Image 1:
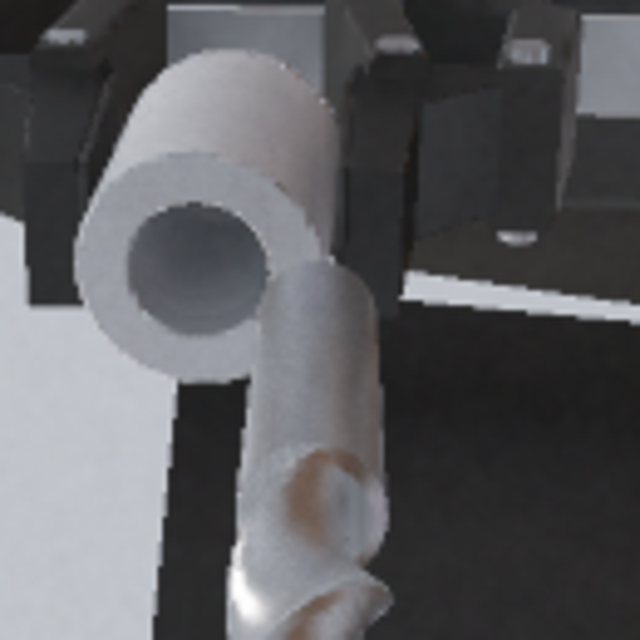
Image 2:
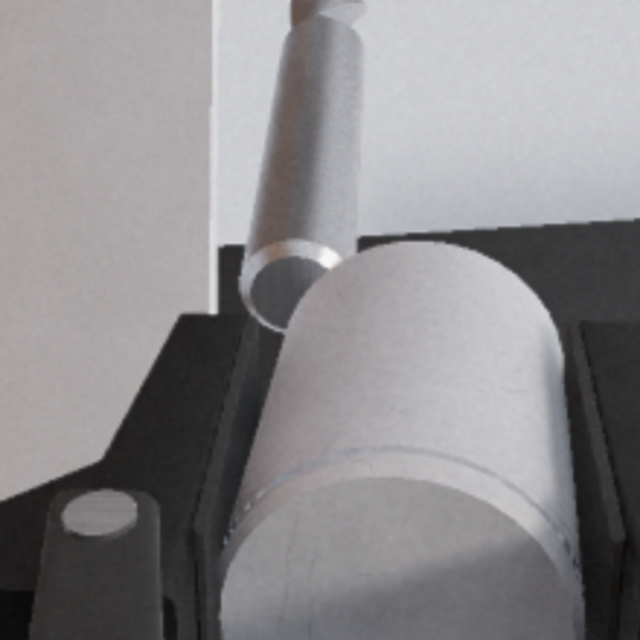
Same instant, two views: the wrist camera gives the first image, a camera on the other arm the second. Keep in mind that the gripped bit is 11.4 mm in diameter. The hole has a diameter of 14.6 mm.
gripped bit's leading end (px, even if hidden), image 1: [317, 314]
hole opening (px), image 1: [197, 271]
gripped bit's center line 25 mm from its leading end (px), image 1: [314, 392]
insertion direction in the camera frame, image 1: [0.11, -0.47, 0.88]
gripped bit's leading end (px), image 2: [296, 294]
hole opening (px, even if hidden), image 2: [421, 367]
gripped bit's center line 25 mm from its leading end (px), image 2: [310, 168]
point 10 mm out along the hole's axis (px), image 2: [427, 315]
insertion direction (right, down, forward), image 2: [-0.08, 0.34, -0.94]
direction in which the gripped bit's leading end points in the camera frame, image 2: [-0.01, 0.47, -0.88]
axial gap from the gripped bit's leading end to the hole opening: 11 mm
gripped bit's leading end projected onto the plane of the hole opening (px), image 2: [279, 351]
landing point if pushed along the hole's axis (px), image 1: [326, 269]
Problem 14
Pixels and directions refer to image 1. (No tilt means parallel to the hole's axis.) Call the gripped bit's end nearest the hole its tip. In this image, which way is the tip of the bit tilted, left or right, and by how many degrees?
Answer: Left, 2.0 degrees
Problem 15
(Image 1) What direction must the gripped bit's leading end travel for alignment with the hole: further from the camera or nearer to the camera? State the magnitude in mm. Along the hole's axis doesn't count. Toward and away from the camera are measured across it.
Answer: 4 mm further
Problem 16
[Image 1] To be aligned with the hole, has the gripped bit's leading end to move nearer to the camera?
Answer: no
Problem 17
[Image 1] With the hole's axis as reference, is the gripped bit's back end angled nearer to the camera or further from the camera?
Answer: nearer
